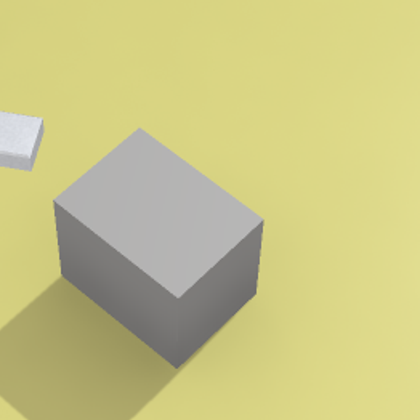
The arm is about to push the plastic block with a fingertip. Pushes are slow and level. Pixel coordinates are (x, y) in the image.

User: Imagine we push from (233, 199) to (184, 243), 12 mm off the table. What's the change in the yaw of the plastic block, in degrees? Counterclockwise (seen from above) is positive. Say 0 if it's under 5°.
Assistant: 0
